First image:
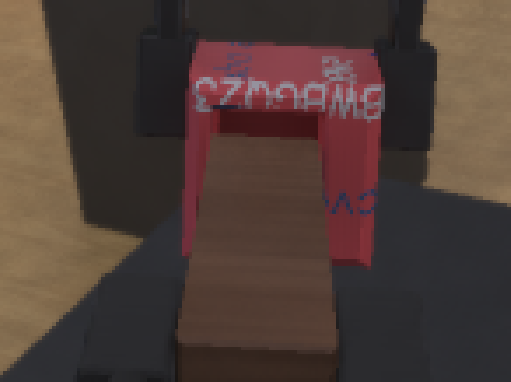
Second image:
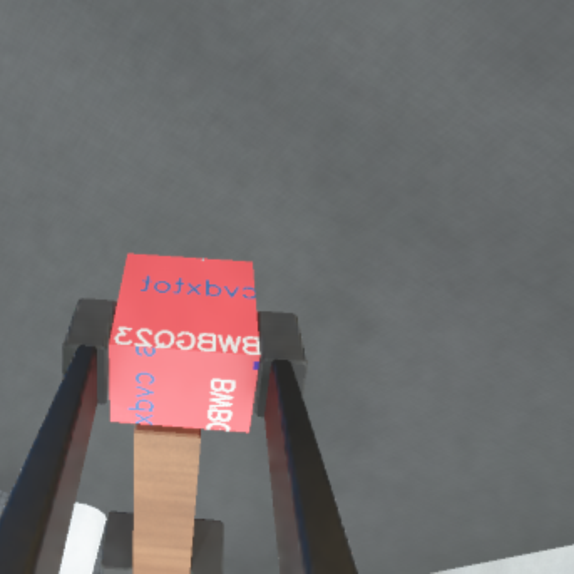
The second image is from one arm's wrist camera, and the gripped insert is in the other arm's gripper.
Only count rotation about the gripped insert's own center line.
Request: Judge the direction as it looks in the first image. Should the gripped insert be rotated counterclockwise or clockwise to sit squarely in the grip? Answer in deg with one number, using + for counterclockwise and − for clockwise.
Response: 0
